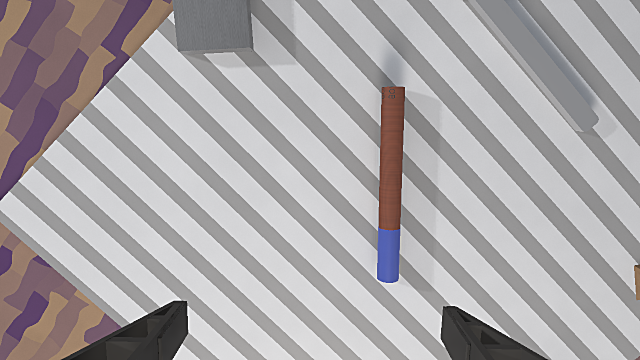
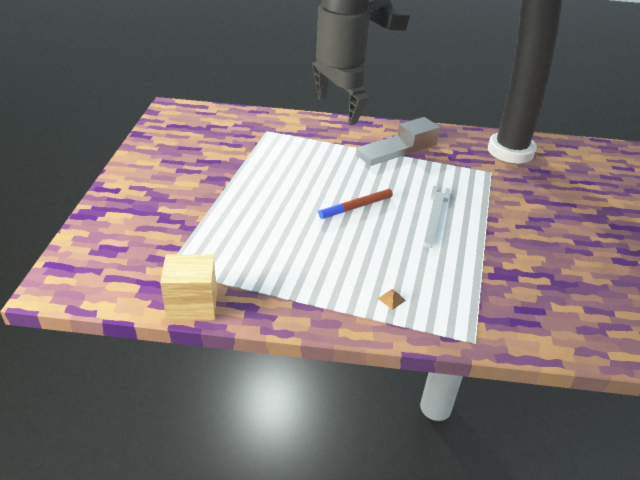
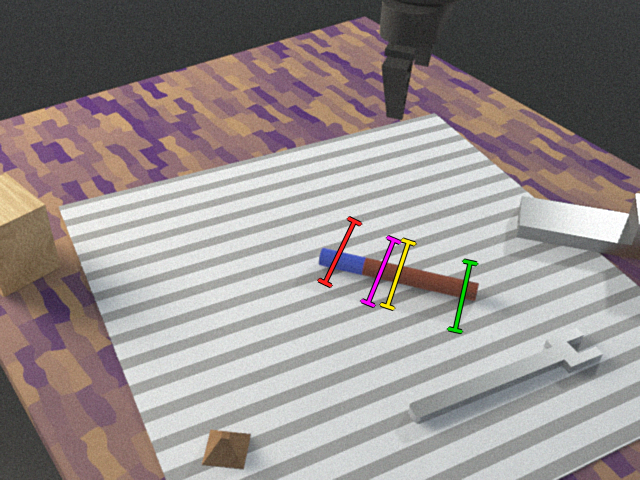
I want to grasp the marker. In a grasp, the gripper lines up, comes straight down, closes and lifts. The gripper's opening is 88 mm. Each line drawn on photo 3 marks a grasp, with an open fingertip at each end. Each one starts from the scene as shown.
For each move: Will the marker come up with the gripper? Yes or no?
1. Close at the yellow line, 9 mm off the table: Yes
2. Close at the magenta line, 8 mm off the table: Yes
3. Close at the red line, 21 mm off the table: No
